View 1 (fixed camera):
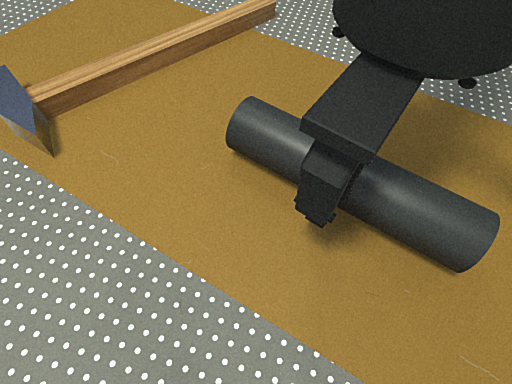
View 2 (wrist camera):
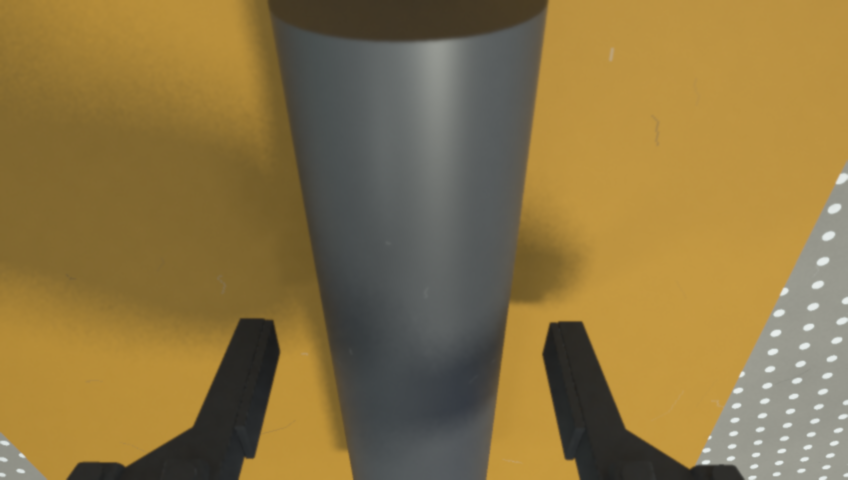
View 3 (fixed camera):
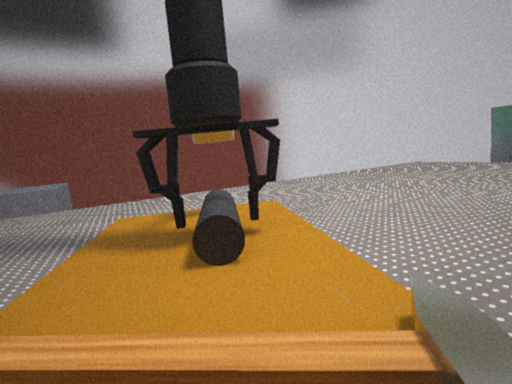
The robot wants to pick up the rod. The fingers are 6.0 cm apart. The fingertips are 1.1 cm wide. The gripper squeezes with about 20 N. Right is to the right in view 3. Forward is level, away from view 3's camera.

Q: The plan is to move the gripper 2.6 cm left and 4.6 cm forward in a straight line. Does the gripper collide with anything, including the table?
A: Yes.
